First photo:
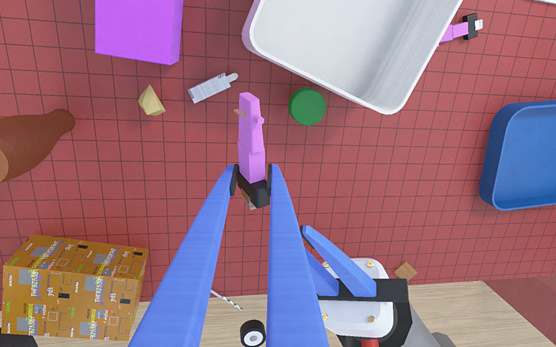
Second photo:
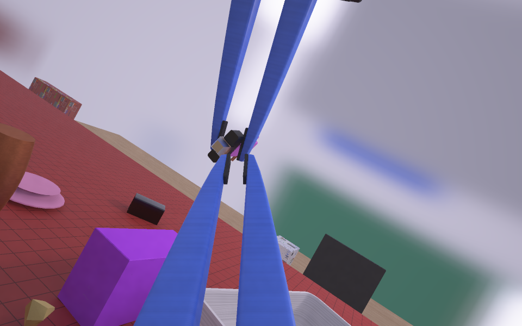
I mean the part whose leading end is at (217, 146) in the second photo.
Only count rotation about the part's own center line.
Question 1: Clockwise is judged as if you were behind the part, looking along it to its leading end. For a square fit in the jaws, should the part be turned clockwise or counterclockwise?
Clockwise
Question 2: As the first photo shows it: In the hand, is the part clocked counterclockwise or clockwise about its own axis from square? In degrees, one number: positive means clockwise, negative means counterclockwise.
-30
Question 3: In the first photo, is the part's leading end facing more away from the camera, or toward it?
Away
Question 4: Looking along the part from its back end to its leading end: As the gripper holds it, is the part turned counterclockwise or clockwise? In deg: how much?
30 degrees counterclockwise
